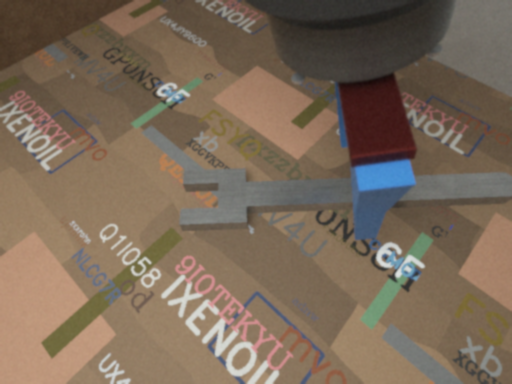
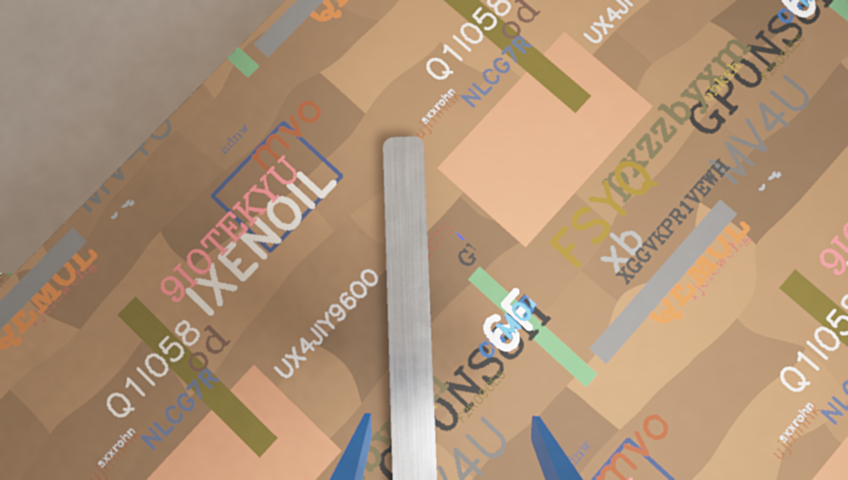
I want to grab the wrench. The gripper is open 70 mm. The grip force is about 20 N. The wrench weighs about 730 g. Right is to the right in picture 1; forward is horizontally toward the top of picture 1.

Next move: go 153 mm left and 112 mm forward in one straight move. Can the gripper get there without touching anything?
Yes.
